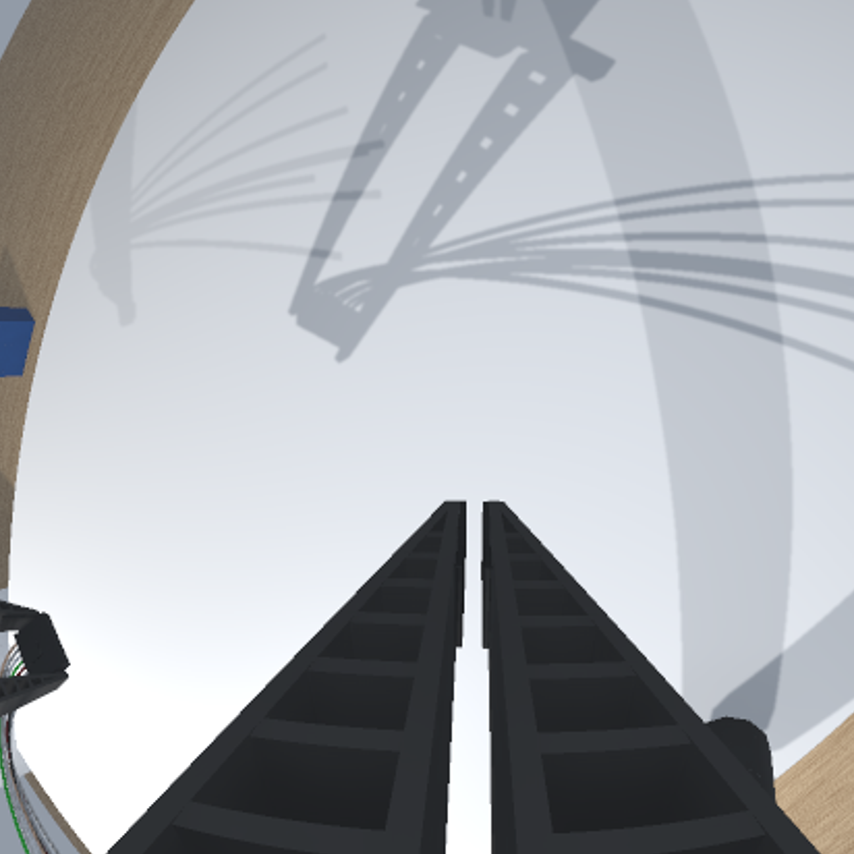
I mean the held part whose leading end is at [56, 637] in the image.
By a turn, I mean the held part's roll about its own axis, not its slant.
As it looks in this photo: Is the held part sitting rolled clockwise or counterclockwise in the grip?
clockwise

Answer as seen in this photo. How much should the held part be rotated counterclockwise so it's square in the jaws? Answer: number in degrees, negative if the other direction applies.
9

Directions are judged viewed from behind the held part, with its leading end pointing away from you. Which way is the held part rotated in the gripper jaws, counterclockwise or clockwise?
counterclockwise
